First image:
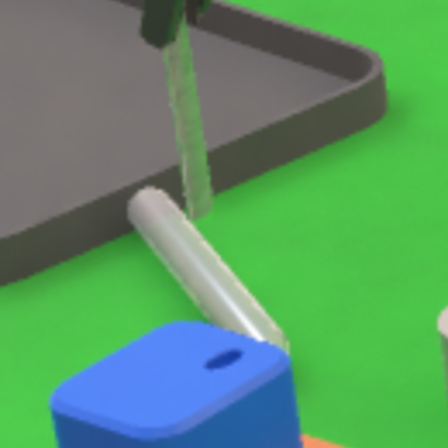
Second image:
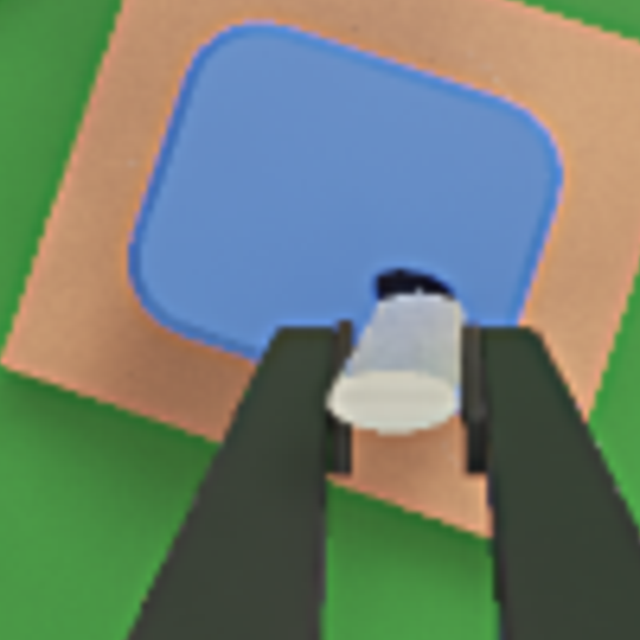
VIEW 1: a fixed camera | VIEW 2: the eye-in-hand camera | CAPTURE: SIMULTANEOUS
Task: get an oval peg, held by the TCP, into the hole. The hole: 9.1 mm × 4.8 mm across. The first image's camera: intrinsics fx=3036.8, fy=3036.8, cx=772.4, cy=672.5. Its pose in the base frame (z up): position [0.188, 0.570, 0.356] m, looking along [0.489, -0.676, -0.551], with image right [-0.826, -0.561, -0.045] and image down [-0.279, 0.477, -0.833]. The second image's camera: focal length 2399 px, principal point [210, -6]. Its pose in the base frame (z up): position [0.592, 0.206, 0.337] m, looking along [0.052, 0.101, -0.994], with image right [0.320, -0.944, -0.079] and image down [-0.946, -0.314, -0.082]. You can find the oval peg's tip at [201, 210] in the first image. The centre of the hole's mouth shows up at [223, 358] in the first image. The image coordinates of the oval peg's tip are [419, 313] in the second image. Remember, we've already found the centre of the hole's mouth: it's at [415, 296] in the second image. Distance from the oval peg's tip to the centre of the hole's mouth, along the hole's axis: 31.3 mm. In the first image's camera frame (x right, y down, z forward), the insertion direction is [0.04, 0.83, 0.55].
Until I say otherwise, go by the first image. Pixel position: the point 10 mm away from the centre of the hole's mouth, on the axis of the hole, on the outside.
[216, 312]
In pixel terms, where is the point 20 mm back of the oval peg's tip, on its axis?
[186, 113]
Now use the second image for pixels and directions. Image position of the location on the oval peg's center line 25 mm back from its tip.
[412, 336]
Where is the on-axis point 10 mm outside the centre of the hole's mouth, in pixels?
[415, 300]
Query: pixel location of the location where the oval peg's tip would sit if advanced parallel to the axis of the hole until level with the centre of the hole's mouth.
[417, 298]
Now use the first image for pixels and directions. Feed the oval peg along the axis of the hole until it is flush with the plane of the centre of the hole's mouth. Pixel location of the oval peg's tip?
[224, 358]
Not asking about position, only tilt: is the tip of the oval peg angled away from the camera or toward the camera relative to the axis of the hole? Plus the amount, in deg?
2.2° away
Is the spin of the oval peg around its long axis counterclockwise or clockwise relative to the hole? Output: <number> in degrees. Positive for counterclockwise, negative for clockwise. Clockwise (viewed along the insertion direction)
18.8
